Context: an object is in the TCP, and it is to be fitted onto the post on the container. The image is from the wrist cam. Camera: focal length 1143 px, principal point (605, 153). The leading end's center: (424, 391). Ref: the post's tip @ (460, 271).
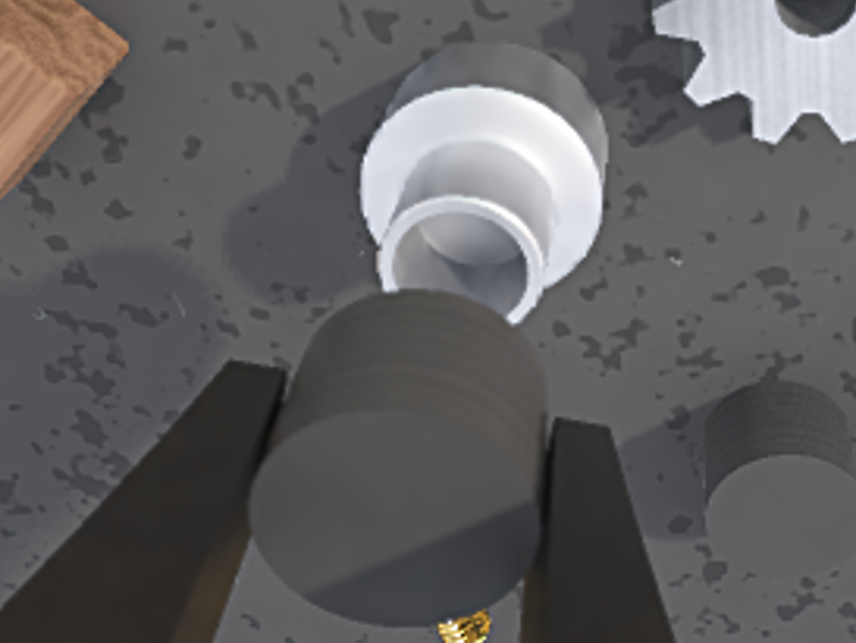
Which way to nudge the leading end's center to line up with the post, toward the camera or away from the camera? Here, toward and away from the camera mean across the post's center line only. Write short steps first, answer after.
Leading end at (424, 391), post at (460, 271)
Gap along the axis ≈ 27.1 mm
Pushed straight on, it lands at (461, 261)
Its miss has a component of 10.8 px toward the camera
Scale that way ≈ 6.47 px/mm
Offset = 10.8 / 6.47 = 1.7 mm
Answer: Away
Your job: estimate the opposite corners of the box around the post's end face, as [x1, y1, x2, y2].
[380, 201, 540, 338]
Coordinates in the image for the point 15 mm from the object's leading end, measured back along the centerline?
(402, 489)
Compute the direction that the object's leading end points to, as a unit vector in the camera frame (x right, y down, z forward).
[0.00, -0.45, 0.89]
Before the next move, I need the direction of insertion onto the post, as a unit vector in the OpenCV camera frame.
[0.04, -0.44, 0.90]
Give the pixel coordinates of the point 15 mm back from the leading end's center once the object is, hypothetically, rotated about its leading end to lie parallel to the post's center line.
(397, 488)
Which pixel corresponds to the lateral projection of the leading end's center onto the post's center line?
(423, 404)
